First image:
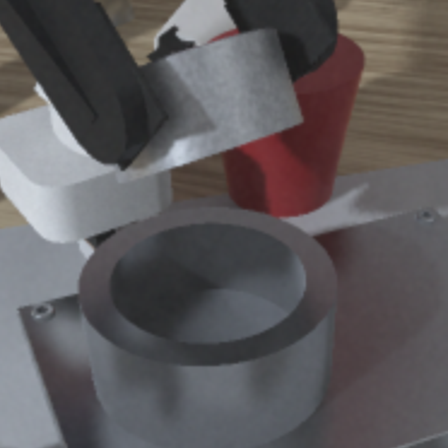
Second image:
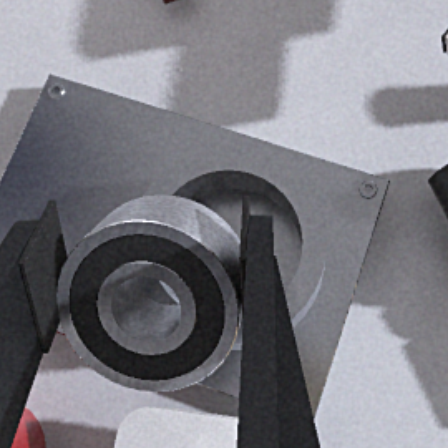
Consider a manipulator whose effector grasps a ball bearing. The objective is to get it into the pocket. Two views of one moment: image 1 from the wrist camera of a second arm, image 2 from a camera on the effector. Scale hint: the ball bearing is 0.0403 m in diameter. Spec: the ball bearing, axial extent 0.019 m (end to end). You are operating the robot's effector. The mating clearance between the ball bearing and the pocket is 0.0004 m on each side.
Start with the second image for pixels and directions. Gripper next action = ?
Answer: Tilt the ball bearing's tail end 4 degrees to the right and 32 degrees toward the top of the picture, pivoting on its bottom. Move the ball bearing 11.9 mm to the right and 12.1 mm toward the top of the picture. Then push it straight in.
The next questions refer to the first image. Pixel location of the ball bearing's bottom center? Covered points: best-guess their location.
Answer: (210,152)
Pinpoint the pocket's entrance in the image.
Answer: (208,278)
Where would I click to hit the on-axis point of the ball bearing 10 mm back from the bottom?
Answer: (195,104)
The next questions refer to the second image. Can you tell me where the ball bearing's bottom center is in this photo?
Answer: (167,275)
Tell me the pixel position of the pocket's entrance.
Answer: (226,242)
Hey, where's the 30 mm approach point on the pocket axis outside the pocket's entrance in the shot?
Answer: (212,215)
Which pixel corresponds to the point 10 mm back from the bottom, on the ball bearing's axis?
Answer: (156,292)
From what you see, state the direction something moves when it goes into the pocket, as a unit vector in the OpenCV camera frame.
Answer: [0.05, 0.27, 0.96]
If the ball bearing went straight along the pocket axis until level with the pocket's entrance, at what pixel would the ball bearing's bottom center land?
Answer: (181,287)
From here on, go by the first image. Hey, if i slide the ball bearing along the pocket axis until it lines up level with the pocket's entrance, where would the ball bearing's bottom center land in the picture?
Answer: (214,232)
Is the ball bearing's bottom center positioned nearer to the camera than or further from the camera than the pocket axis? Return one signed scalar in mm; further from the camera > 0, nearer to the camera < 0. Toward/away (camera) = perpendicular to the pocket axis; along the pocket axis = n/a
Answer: 16.9
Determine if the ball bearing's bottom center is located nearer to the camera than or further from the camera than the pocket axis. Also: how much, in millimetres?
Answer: 16.9 mm further
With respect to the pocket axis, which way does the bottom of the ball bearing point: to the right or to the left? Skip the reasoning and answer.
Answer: right
